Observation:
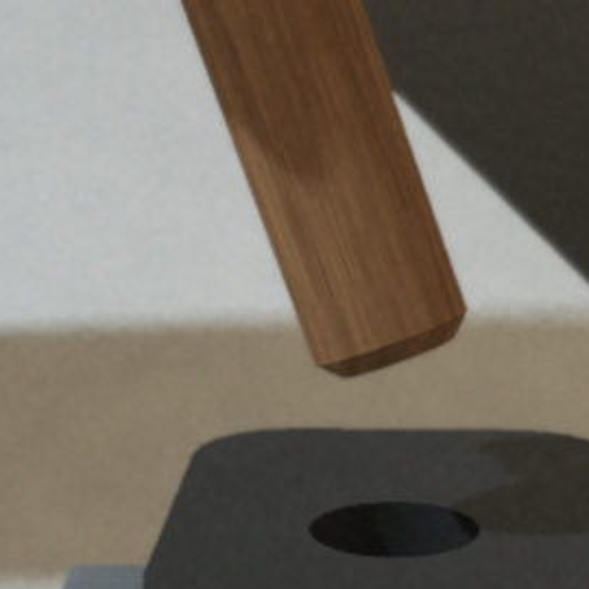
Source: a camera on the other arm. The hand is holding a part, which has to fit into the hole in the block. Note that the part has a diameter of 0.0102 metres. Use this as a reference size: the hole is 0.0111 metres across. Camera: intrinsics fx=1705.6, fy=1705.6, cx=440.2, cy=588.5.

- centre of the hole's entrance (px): (394, 528)
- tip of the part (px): (398, 357)
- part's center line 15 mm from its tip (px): (314, 124)
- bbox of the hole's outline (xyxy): [309, 502, 479, 557]
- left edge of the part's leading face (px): (342, 377)
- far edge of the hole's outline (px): (394, 501)
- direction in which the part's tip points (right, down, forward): [0.33, 0.92, 0.22]
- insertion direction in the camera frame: [-0.01, 0.93, 0.36]
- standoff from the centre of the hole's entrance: 11 mm
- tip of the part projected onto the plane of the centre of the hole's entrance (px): (397, 528)
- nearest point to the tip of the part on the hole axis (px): (394, 357)

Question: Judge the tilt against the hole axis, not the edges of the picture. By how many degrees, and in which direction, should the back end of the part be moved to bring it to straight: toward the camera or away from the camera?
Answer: 8°, toward the camera

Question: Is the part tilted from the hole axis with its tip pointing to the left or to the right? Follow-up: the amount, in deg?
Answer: 20 degrees right

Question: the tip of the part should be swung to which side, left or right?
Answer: left
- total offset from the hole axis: 0 mm
